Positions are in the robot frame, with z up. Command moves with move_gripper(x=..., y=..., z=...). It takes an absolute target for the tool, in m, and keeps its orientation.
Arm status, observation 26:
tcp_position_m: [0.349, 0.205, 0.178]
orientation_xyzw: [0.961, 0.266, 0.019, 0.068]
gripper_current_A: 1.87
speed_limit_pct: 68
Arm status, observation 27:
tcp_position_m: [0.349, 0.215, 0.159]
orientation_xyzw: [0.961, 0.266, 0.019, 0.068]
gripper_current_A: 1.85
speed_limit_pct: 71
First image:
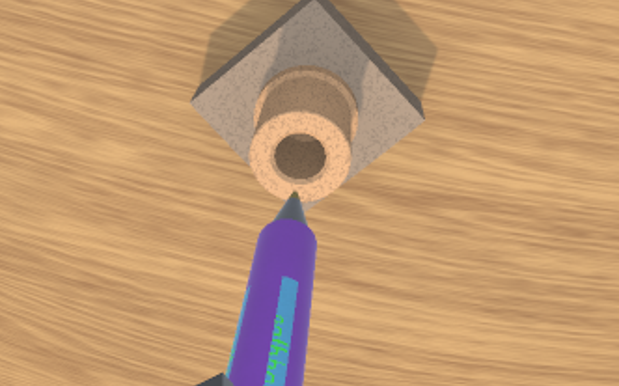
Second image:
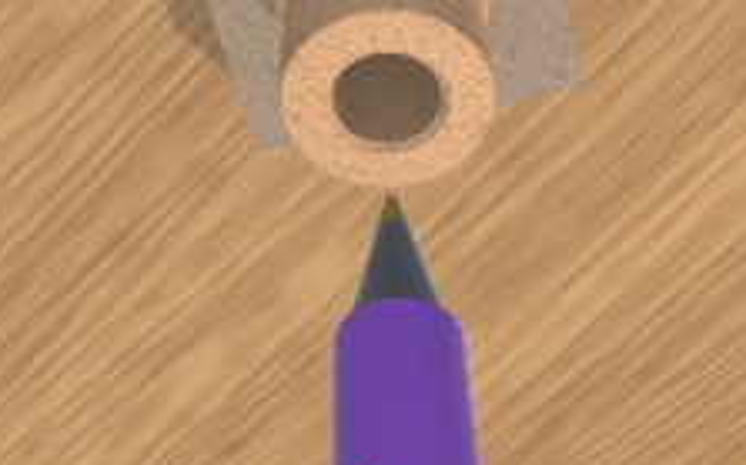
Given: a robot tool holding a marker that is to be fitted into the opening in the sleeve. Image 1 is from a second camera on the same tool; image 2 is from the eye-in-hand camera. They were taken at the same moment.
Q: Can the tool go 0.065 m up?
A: move_gripper(x=0.349, y=0.215, z=0.224)
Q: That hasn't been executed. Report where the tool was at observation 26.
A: [0.349, 0.205, 0.178]
